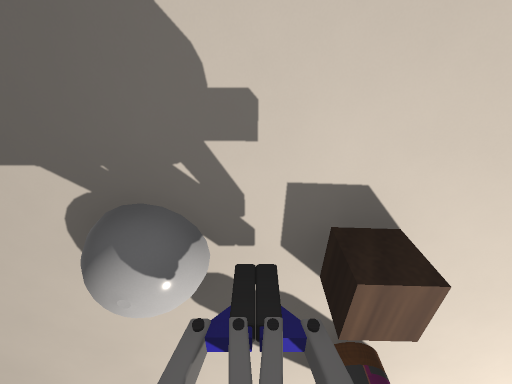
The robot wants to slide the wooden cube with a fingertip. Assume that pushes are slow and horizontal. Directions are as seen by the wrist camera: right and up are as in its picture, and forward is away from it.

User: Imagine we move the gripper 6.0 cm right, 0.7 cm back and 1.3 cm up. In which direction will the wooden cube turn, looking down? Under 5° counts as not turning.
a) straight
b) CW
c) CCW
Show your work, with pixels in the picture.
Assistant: The push goes from (255, 272) to (382, 250).
In the picture, it goes mostly right.
The center of mass is at (371, 280). Projected to the push's height, it's at (368, 275).
The push's line passes above the center of mass.
Pushing right, above the center of mass, turns it clockwise.
Answer: b

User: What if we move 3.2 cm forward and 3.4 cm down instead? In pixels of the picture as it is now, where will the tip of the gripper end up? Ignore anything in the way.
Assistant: (255, 307)
